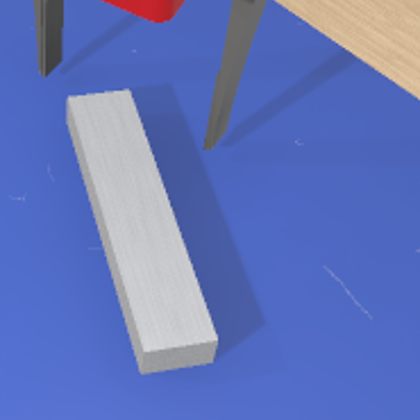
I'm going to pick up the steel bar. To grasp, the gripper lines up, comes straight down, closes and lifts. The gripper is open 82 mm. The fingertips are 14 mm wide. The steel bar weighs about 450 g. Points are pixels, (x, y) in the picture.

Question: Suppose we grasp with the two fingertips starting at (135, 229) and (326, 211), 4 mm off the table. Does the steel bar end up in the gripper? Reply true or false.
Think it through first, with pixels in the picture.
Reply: Way in: a finger hits the steel bar at (137, 225).
Answer: false
